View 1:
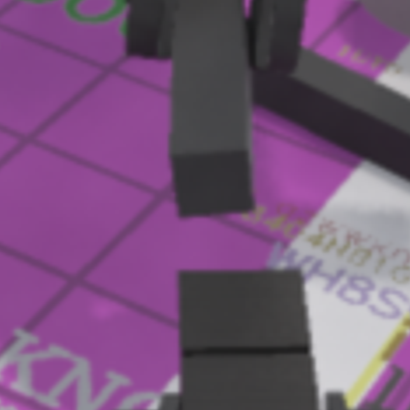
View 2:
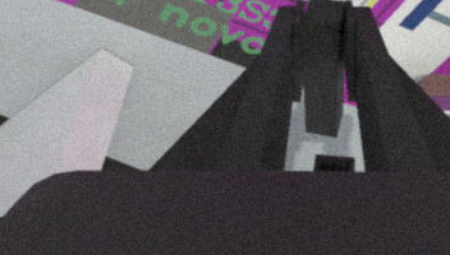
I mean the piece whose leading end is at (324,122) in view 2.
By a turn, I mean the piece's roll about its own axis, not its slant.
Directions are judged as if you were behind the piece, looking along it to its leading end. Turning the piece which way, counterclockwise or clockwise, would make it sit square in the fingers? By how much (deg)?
13 degrees counterclockwise
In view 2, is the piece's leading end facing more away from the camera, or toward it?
away
